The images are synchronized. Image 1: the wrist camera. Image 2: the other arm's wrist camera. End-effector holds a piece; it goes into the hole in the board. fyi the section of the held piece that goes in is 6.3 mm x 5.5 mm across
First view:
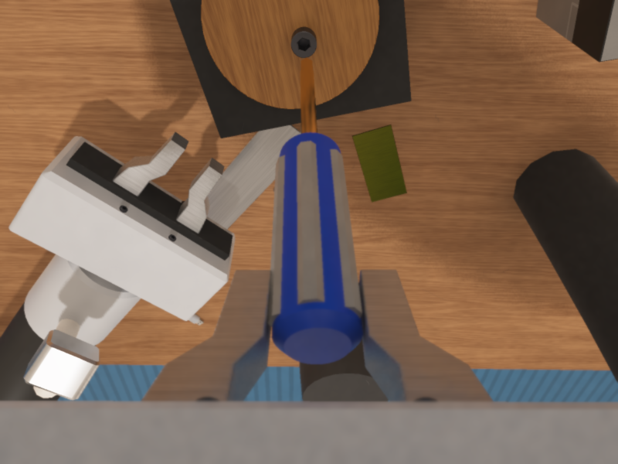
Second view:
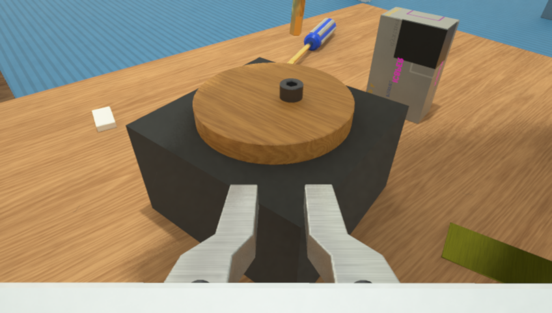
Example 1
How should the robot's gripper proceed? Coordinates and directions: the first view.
Swing the piece's back end 5° nearer to the camera, pivoting on its tip. Roll it 11° anticlockwise, as seen from its back end. Move the piece 1 mm to the left. Then slide it straight in.
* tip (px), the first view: (306,63)
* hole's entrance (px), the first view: (303,45)
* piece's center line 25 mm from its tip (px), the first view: (307,88)
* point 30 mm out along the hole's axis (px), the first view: (303,65)
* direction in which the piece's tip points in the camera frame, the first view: [-0.02, -0.70, 0.71]
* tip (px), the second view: (295,33)
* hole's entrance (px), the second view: (291,83)
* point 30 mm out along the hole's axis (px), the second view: (293,30)
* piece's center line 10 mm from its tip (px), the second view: (297,14)
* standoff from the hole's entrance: 28 mm
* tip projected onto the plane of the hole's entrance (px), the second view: (293,82)
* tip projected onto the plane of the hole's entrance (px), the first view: (306,44)
